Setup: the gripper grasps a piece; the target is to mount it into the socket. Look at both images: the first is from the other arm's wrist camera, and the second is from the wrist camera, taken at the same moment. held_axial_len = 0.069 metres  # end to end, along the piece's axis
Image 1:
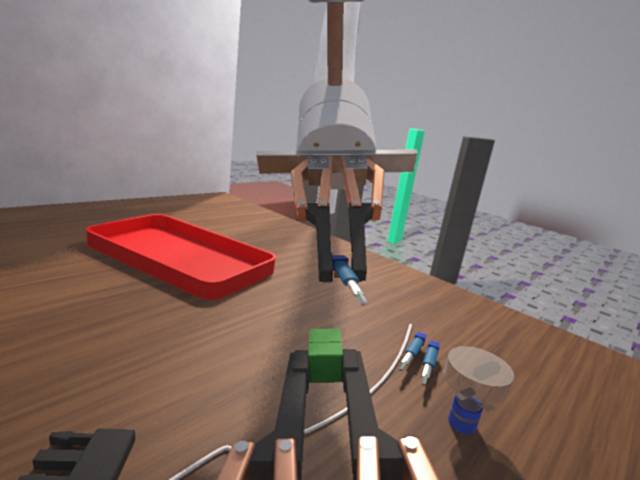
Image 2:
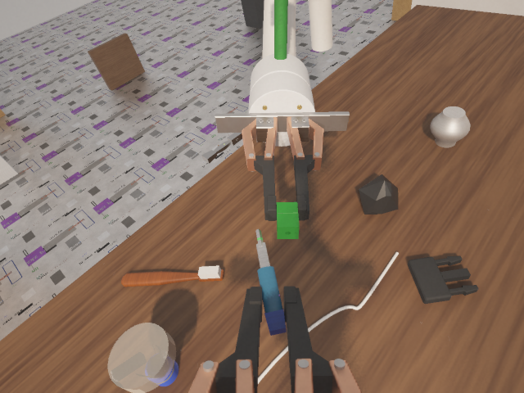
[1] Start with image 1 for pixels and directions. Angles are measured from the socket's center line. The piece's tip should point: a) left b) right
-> a
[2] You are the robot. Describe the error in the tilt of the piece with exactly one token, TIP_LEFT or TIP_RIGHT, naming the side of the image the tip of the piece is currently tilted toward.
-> TIP_RIGHT
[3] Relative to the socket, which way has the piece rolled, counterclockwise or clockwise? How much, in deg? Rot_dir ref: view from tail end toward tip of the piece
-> Hard to tell from this view: probably between 28.0° clockwise and 10.0° counterclockwise. A closer look or another angle would help.
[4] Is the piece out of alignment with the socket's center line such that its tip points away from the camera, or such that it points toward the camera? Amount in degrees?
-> away, 1.1°
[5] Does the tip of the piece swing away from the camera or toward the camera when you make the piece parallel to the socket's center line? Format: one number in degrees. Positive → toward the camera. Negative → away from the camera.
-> 1.1
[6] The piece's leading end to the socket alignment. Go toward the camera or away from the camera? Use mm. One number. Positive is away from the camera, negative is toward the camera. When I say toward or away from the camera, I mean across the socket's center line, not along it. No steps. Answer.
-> 15.1
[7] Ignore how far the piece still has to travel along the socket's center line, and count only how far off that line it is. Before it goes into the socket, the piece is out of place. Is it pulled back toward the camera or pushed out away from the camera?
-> Pulled back
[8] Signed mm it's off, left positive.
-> -23.1 mm
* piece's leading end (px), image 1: (364, 304)
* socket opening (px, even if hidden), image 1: (325, 342)
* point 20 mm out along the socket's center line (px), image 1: (325, 323)
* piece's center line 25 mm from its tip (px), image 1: (353, 285)
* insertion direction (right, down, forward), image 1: [0.02, 0.31, -0.95]
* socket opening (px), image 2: (287, 233)
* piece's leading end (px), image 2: (257, 230)
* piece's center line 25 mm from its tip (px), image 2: (264, 261)
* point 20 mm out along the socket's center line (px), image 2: (289, 256)
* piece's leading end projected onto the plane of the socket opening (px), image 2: (258, 219)
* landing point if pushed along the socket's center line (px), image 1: (366, 312)
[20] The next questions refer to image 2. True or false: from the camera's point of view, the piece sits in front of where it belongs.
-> True
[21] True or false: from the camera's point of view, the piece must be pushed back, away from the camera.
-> True
